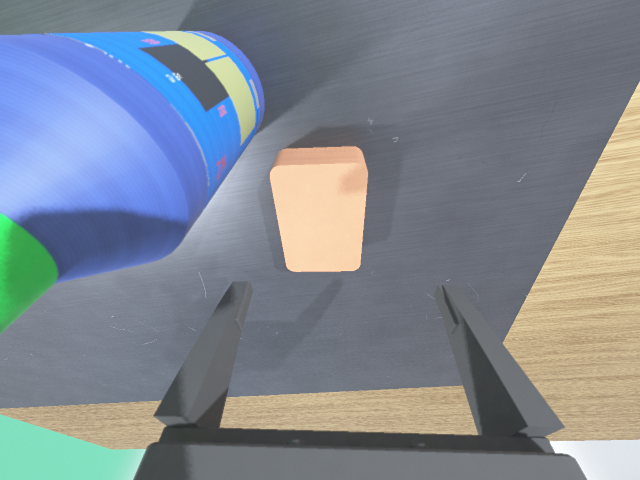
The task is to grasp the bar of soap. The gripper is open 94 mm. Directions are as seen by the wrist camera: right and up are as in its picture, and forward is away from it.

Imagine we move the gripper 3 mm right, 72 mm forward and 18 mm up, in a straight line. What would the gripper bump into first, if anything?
Nothing

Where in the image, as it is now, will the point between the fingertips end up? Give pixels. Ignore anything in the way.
[338, 248]

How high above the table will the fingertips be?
16 mm
